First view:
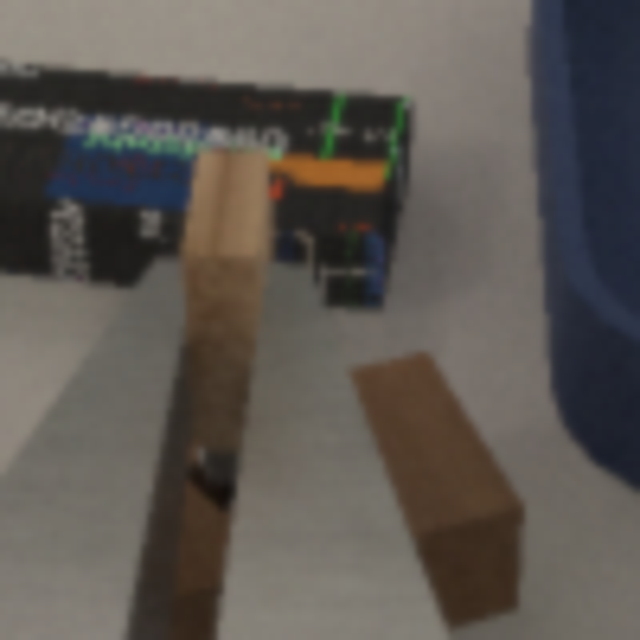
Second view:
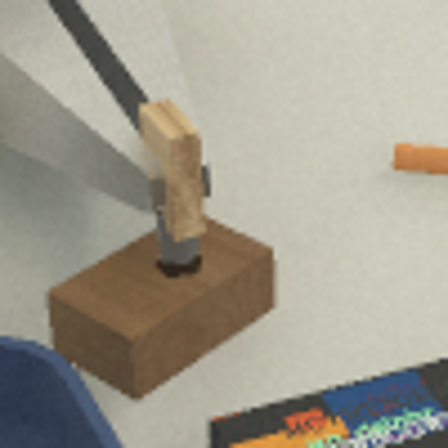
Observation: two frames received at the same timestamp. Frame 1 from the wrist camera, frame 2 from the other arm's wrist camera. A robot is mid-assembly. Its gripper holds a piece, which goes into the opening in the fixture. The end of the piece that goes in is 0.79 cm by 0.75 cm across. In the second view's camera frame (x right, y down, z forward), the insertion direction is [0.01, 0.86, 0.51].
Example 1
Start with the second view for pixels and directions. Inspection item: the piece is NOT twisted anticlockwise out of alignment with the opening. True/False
True
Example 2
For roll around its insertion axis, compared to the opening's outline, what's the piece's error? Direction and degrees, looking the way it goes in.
Clockwise 22°
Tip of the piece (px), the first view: (239, 457)
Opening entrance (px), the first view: (238, 474)
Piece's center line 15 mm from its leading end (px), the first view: (232, 326)
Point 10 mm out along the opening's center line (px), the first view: (234, 389)
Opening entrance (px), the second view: (179, 264)
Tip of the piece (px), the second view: (177, 253)
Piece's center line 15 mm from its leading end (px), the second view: (173, 182)
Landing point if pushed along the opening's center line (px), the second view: (178, 263)
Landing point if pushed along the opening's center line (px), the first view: (240, 476)
